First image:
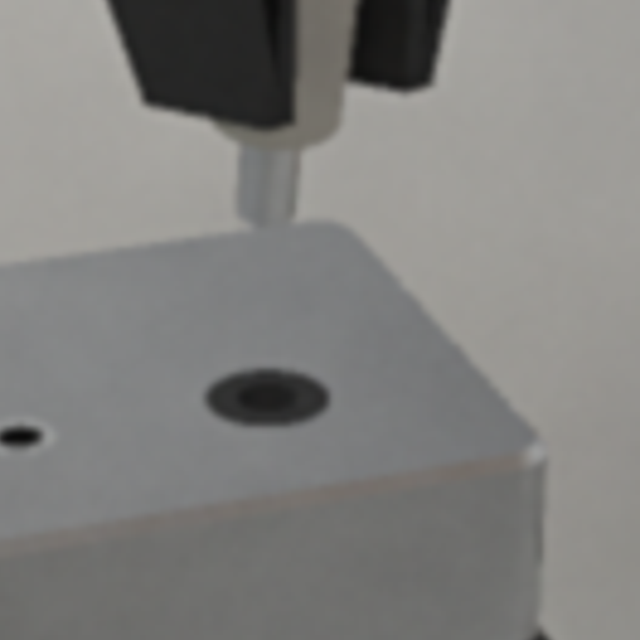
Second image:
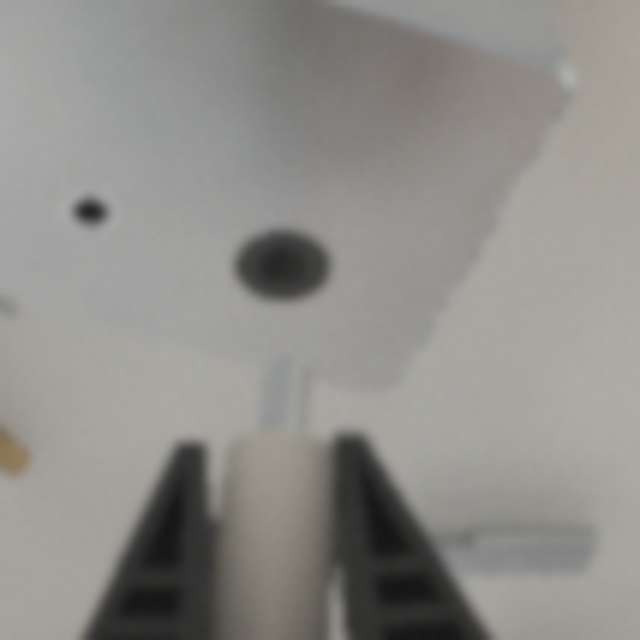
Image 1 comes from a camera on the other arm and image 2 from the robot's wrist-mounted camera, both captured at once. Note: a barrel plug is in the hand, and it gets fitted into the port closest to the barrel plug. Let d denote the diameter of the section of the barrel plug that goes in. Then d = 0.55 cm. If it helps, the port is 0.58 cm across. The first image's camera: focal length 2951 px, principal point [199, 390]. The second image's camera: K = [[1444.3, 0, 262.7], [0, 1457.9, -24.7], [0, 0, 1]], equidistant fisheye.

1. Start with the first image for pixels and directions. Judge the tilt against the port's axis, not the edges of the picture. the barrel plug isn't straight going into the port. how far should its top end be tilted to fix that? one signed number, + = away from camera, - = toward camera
+11°
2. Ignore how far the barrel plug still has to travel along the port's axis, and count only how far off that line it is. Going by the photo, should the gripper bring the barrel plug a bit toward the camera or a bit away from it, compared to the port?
A bit toward the camera, 1.4 mm.
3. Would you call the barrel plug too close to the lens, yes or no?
No
